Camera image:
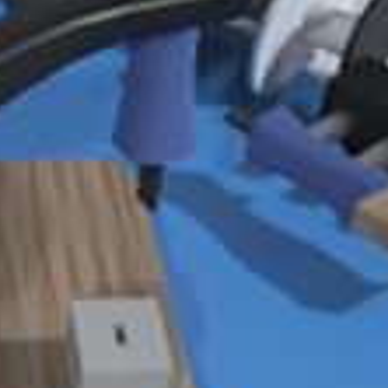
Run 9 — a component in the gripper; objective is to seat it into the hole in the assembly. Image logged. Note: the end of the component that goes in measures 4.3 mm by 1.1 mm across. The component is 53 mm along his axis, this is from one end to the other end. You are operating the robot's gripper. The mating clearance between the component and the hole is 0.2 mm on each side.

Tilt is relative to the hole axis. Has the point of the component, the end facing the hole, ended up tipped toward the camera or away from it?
Toward the camera
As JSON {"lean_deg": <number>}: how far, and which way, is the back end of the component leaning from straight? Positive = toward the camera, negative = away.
{"lean_deg": -4}
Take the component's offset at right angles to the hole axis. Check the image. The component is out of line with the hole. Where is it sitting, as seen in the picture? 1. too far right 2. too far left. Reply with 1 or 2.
1
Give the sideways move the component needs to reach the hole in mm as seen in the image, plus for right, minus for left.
-1.0 mm
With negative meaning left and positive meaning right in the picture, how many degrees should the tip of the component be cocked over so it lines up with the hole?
-3°
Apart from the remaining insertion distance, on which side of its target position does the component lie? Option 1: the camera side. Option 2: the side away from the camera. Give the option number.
2
